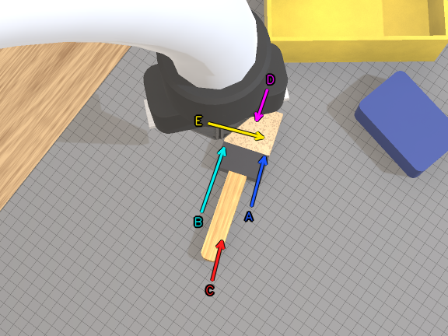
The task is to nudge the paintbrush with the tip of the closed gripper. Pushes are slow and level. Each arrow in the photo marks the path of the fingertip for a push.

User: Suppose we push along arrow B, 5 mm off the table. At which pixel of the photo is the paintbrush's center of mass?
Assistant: (239, 169)

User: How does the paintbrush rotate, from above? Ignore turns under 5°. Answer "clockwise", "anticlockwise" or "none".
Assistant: clockwise
